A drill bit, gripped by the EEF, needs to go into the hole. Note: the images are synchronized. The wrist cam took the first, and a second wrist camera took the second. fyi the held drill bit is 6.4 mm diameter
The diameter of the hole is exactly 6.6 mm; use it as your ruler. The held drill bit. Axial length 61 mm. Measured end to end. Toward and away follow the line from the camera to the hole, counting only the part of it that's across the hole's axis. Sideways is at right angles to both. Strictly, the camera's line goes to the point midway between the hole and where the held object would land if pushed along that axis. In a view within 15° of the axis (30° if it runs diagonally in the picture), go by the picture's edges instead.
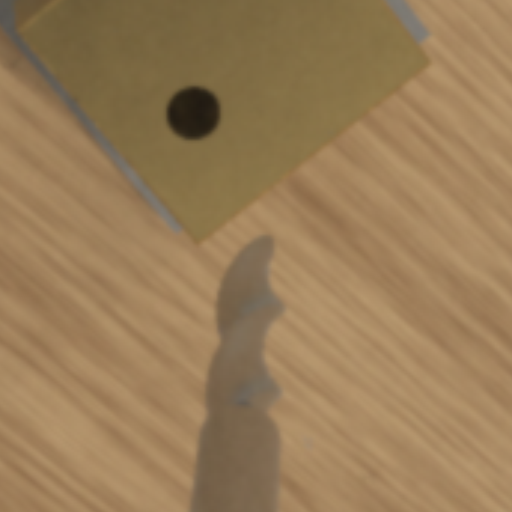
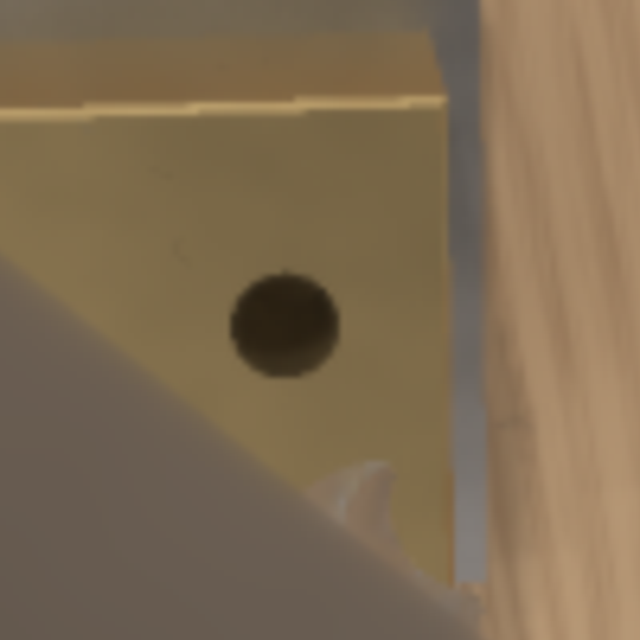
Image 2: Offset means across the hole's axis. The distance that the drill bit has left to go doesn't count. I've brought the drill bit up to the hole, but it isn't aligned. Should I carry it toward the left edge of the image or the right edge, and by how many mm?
The left edge, 2 mm
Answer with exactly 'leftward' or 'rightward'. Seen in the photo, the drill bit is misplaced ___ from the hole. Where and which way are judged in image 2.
rightward
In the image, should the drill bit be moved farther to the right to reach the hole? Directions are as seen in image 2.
No
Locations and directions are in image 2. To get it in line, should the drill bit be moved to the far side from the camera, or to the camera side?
To the far side from the camera, 4 mm.
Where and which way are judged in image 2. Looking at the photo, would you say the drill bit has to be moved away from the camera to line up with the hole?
Yes
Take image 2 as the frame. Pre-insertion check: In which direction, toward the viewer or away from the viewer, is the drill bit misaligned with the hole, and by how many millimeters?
Toward the viewer, 4 mm
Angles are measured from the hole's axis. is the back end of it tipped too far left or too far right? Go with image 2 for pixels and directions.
right
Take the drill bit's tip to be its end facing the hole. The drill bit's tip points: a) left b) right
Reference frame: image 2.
a
